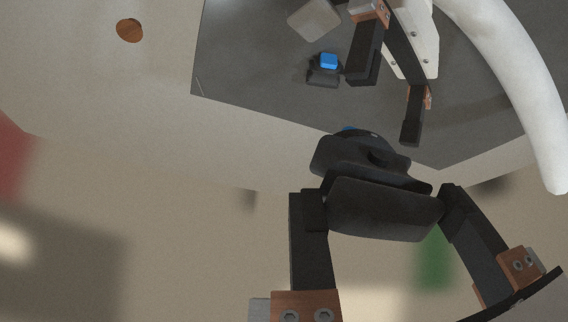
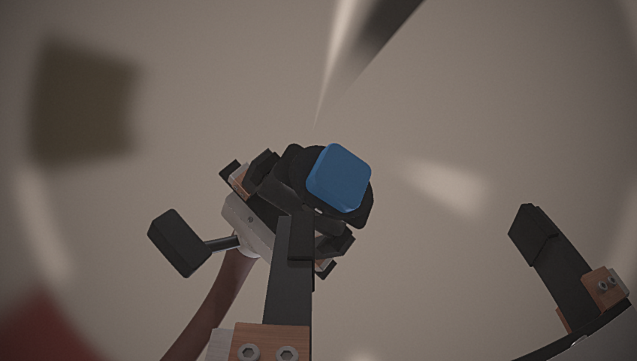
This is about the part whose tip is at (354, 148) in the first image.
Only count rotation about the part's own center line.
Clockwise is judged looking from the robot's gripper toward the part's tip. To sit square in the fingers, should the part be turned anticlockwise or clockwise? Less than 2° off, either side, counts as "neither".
Anticlockwise
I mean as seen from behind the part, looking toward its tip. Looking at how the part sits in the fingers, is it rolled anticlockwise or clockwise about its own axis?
Clockwise
